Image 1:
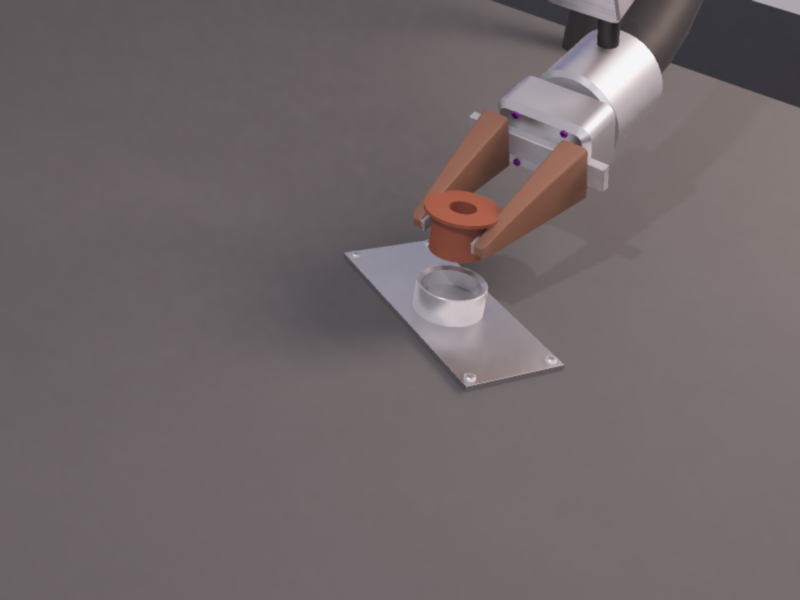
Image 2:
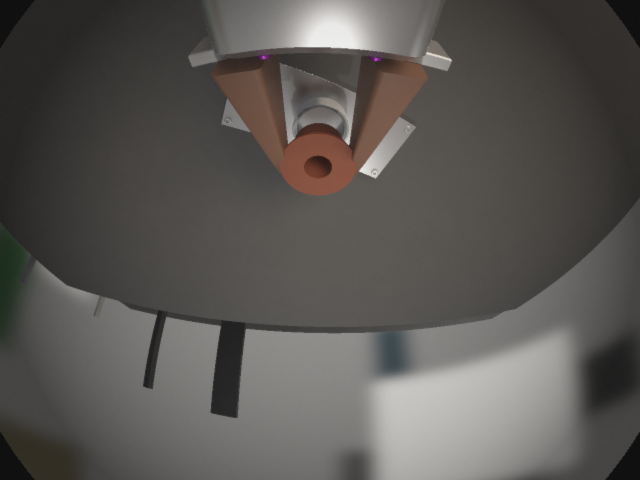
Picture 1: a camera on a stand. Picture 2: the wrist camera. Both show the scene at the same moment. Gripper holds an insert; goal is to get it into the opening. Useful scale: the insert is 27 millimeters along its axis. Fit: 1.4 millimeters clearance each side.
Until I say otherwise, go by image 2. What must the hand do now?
Shift the insert 1.2 mm to the right. Then push it straight in.
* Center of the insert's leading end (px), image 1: [456, 249]
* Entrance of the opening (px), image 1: [452, 282]
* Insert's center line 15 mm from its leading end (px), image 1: [460, 226]
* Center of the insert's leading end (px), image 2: [318, 144]
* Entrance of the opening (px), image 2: [320, 130]
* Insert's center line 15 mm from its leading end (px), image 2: [318, 156]
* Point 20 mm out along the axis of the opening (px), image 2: [320, 143]
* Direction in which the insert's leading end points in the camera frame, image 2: [0.01, -0.80, 0.60]
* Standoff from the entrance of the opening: 21.6 mm
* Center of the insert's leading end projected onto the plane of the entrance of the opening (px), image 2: [319, 130]
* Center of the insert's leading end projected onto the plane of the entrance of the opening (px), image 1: [450, 281]
